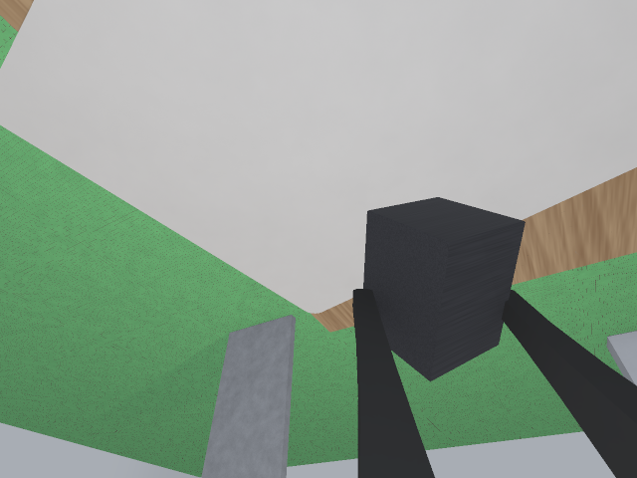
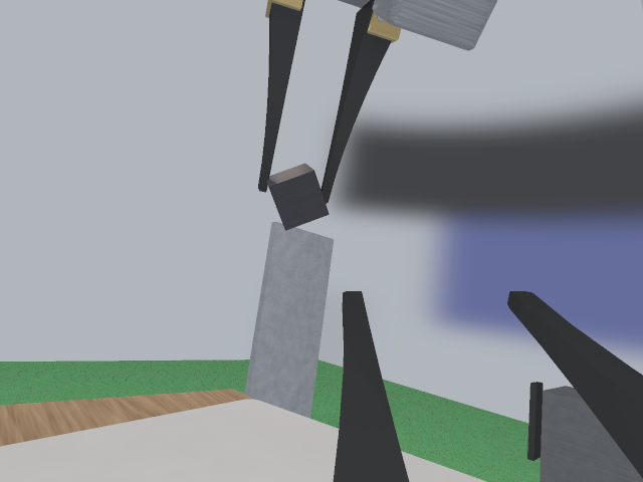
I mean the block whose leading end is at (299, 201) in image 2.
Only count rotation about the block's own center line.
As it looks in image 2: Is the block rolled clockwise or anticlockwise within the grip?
Anticlockwise
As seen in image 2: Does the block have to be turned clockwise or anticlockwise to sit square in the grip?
Clockwise
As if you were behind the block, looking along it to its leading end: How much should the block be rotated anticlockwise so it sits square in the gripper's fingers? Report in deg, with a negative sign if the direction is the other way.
32
